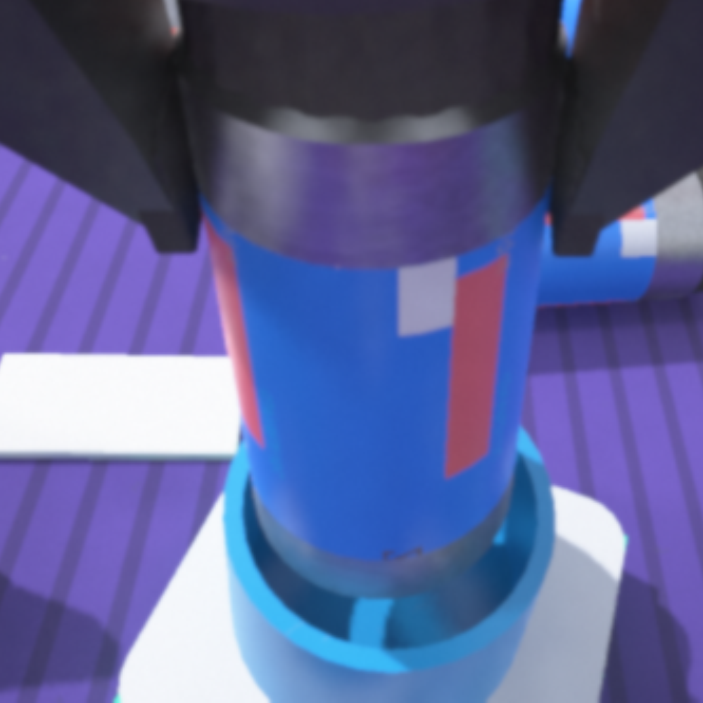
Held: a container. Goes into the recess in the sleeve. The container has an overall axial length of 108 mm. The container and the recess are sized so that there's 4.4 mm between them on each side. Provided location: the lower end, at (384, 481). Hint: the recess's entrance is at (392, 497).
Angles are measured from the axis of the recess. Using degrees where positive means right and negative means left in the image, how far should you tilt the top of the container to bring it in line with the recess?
5°
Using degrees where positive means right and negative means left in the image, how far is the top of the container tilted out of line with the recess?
-5°
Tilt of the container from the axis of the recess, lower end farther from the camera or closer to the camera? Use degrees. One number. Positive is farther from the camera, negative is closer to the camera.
-1
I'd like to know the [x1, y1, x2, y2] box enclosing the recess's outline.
[242, 378, 537, 649]
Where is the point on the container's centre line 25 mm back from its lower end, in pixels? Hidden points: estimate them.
(382, 395)
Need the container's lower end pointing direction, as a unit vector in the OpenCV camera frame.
[-0.02, 0.78, 0.63]
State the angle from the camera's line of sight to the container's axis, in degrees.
33
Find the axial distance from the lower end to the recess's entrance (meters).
0.0048
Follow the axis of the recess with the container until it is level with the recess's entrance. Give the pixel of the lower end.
(382, 495)
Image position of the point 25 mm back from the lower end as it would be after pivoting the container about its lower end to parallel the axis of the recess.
(394, 399)
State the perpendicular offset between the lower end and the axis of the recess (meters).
0.0019
